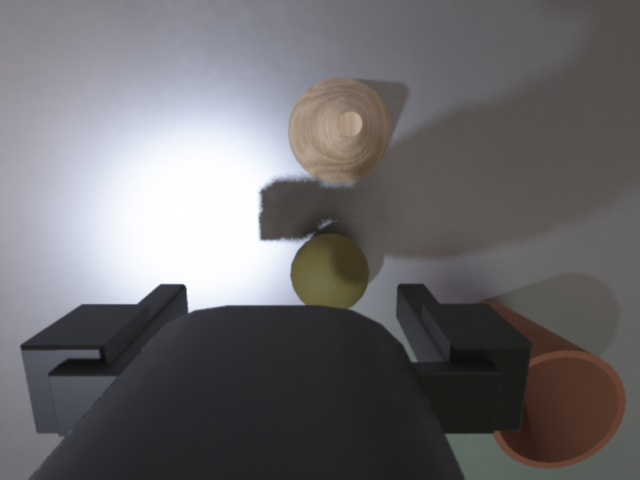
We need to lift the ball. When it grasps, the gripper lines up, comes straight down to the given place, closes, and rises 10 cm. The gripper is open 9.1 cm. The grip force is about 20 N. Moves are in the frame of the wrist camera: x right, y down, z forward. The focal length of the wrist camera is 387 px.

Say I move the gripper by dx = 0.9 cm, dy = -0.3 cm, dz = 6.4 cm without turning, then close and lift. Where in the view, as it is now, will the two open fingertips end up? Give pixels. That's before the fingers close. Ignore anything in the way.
(238, 280) and (389, 280)

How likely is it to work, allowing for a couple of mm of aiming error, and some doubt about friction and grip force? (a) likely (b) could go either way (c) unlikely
a

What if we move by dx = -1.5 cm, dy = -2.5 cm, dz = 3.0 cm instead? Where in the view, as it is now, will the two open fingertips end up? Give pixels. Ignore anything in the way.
(180, 242) and (356, 242)

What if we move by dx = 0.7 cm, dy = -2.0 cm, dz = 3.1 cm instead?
(221, 252) and (396, 252)

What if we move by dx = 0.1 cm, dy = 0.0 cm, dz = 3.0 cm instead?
(209, 292) and (386, 291)

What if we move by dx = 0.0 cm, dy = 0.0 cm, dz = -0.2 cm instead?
(186, 302) and (397, 302)

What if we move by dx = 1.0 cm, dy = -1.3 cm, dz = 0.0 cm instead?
(211, 272) and (419, 272)

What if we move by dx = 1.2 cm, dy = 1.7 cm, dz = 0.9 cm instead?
(220, 334) and (417, 333)

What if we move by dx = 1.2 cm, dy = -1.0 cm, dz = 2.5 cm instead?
(229, 273) and (410, 273)

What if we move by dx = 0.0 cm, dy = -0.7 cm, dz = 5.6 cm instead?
(221, 274) and (377, 274)
